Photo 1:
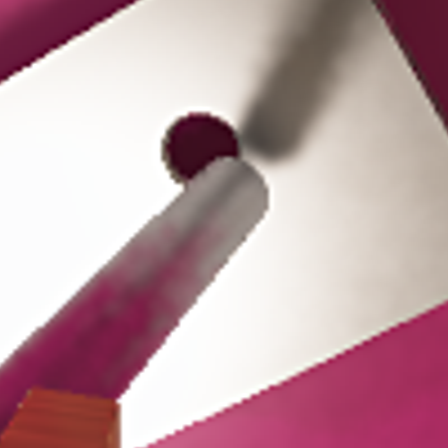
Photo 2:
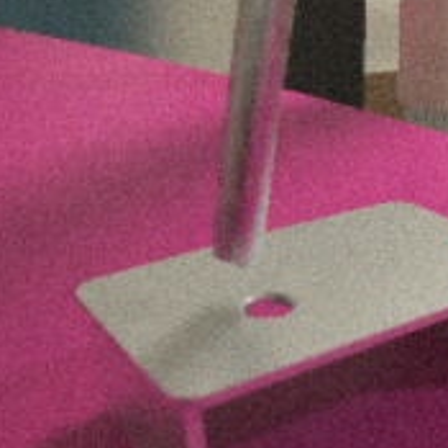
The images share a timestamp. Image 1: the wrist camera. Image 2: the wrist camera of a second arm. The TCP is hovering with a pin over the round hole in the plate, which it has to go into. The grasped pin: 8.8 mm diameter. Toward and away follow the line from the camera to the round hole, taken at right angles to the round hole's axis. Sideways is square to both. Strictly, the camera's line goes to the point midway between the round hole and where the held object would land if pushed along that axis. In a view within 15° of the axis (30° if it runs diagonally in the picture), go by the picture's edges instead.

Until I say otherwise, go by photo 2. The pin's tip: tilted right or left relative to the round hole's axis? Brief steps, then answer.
Tip at (236, 260)
30 mm back along its center line: (255, 87)
If it were straight, that would be at (228, 86)
The difference has a component of 27.2 px right
At about 6.27 px/mm, that's 27.2 / 6.27 = 4.3 mm
Its back end leans asin(4.3 / 30) = 8° that way, so its tip points left
Answer: left
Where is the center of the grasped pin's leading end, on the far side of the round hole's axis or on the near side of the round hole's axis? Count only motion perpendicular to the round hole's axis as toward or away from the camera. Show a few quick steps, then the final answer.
Photo 2: tip at (236, 260), round hole at (268, 305)
Photo 1: tip at (234, 191), round hole at (201, 153)
Let g be the gap along the axis, d the offset away from photo 2's camera, and s the offset to the right in photo 2
s ≈ -5.1 mm
In photo 2 it looks 8.0 mm out along the axis: 0.9 g + 0.44 d + 0.01 s = 8.0
In photo 1 it looks 1.9 mm out along the axis: 0.35 g + 0.79 d + 0.5 s = 1.9
Solving: g = 7.9 mm, d = 2.1 mm
Answer: far side
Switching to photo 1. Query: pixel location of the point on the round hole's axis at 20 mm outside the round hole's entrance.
(168, 210)
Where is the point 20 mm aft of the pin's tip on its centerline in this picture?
(175, 256)
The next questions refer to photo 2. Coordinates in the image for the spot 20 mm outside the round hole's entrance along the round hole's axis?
(263, 195)
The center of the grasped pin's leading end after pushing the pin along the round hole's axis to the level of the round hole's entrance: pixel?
(239, 301)
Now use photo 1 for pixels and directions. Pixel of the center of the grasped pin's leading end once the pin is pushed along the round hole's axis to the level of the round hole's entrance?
(244, 169)
